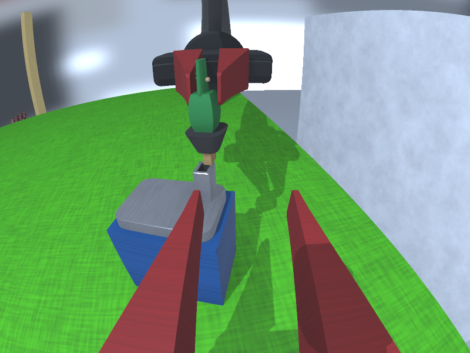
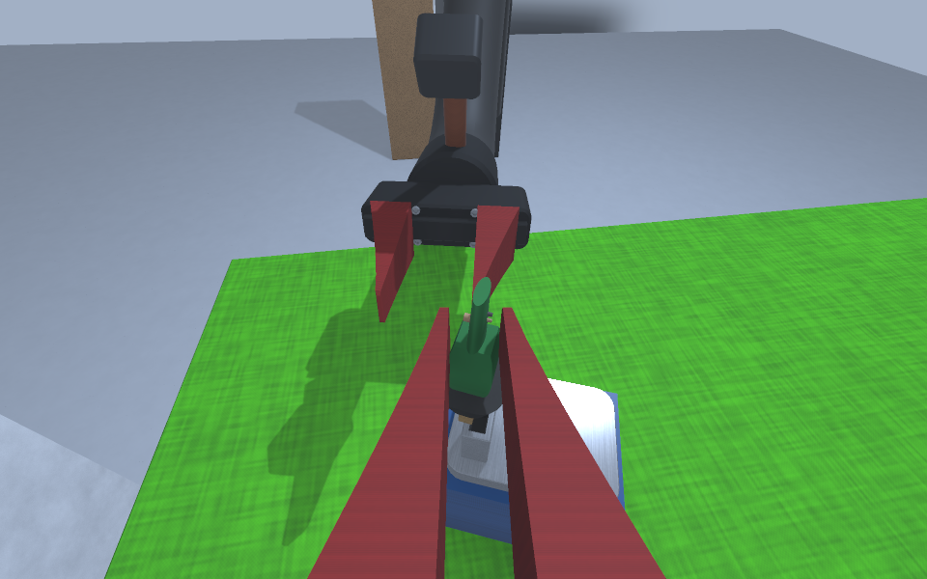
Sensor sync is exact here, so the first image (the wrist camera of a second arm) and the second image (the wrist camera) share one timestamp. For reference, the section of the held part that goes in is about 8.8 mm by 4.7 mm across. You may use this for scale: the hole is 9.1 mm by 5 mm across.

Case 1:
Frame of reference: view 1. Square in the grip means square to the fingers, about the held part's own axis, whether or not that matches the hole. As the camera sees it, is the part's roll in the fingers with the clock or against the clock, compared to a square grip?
with the clock
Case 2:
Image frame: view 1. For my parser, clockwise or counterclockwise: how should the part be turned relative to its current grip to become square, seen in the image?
counterclockwise
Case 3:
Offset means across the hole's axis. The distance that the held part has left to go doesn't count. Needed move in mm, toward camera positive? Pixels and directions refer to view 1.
-1.0 mm
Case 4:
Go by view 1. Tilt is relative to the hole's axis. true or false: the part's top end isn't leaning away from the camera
true
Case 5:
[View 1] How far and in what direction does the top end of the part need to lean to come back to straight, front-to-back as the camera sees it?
2° away from the camera
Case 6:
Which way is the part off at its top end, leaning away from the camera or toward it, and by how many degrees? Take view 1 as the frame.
Toward the camera, 2°
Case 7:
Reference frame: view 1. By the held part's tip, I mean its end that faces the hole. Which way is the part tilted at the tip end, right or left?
Right
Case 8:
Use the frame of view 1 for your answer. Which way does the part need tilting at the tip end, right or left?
Left
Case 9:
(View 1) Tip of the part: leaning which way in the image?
Right
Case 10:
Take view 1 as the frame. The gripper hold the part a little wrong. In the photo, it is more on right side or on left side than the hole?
Right side
